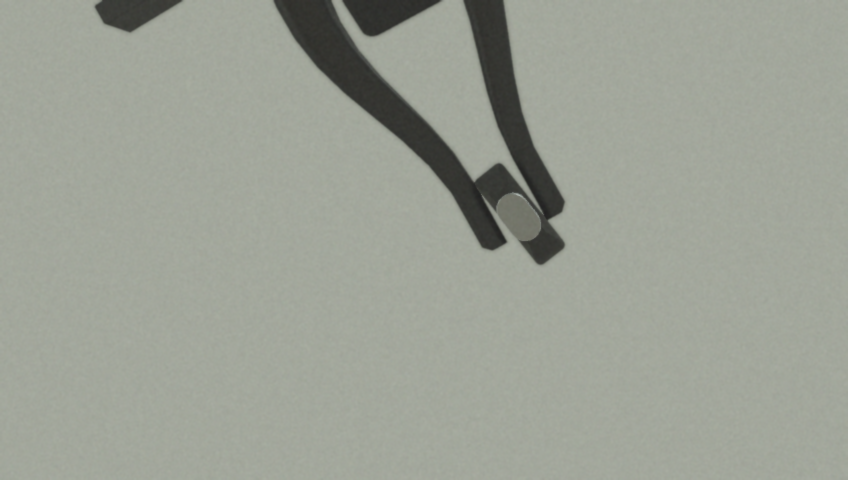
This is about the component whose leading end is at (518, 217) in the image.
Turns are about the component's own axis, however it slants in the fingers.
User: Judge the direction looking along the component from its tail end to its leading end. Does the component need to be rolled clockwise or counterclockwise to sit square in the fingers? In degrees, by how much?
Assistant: 9.0° counterclockwise
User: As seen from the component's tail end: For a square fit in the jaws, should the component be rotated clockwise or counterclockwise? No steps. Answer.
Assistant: counterclockwise
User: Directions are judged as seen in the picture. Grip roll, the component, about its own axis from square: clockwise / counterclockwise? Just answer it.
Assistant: counterclockwise
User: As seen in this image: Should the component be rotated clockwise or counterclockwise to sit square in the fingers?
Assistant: clockwise
